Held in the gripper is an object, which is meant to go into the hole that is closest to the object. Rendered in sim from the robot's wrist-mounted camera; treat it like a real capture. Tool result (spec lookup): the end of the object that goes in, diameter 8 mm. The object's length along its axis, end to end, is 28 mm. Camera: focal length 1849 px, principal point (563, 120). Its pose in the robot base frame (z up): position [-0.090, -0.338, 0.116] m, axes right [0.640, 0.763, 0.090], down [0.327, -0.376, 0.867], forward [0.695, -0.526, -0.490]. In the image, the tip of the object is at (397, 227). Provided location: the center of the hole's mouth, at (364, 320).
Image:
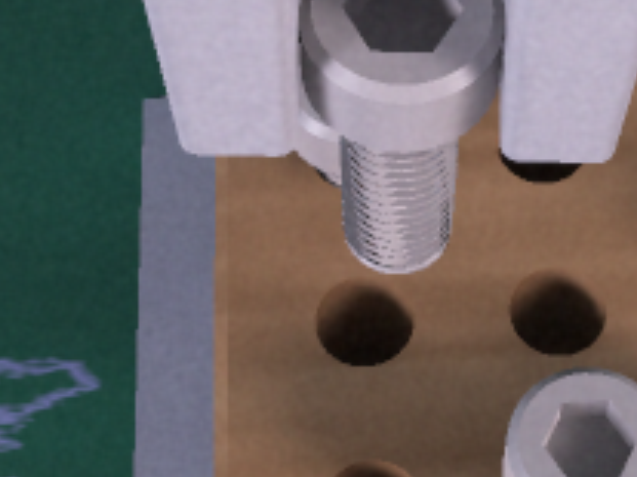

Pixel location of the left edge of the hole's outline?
(315, 322)
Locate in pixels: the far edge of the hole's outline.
(363, 276)
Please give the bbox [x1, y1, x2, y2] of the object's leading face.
[344, 181, 450, 275]
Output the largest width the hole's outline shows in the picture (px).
99
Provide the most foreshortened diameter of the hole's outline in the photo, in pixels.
90
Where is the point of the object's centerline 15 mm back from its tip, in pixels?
(399, 122)
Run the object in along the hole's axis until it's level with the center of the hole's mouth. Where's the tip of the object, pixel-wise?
(397, 351)
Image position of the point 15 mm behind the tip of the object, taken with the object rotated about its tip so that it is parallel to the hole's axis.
(397, 125)
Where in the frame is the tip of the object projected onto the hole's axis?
(359, 194)
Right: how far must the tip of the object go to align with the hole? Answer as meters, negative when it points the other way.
-0.0027
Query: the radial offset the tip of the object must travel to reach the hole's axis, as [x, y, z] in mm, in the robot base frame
[-1.9, -1.9, -2.9]
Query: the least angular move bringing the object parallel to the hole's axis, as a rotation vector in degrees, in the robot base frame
[1, 1, 1]
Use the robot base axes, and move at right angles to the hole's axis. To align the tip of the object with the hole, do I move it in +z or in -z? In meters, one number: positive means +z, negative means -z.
-0.0029
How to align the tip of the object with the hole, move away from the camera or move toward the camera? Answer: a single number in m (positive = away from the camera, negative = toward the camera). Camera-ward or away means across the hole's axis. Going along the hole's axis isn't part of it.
0.0028
